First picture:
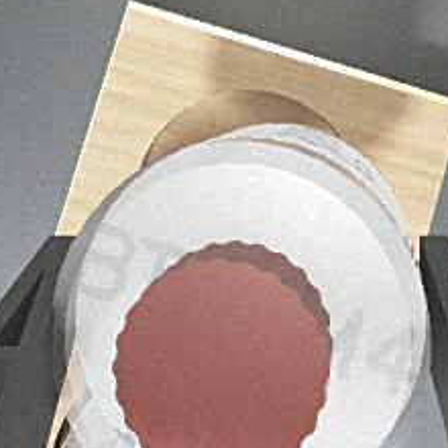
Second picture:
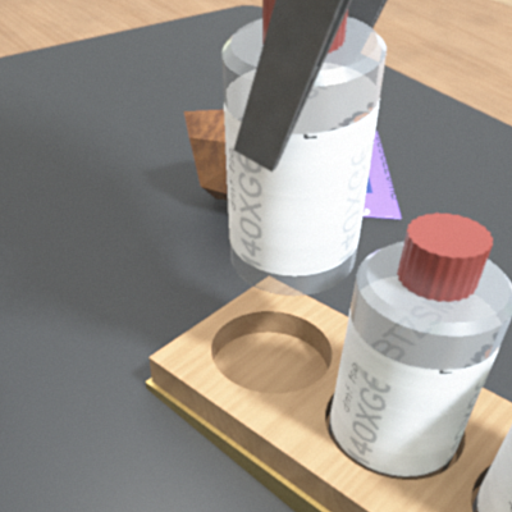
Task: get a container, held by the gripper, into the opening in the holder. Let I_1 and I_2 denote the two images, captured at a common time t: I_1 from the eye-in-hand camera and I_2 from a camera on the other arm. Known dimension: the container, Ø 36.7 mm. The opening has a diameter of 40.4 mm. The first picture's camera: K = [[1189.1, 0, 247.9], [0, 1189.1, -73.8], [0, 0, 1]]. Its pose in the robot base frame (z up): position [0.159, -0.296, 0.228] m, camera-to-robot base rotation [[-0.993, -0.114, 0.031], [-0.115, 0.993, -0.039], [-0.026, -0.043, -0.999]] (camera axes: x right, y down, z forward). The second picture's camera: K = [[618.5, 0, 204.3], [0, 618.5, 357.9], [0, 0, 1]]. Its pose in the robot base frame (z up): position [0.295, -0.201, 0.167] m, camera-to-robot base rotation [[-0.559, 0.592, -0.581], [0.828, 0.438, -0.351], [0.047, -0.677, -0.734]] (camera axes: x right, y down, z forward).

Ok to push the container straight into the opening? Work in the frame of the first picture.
Not yet. Tilt the container's back end 6° right, pivoting on its leading end. Shift the container 5.0 mm left and 2.6 mm up in the image. Then guide it straight in.
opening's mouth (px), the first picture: (248, 206)
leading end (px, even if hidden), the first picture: (282, 249)
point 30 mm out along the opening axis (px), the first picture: (248, 227)
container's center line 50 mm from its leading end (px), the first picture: (248, 314)
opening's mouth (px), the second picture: (271, 349)
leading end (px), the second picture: (292, 258)
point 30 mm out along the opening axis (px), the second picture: (276, 276)
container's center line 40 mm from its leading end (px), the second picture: (298, 134)
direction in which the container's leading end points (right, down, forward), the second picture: [0.07, 0.66, 0.75]
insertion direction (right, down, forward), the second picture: [0.02, 0.72, 0.69]
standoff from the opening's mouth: 34.1 mm
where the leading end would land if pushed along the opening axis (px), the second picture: (284, 342)
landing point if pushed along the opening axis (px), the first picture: (276, 221)

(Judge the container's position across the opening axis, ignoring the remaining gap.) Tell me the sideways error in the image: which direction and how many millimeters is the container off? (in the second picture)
Right, 4.1 mm
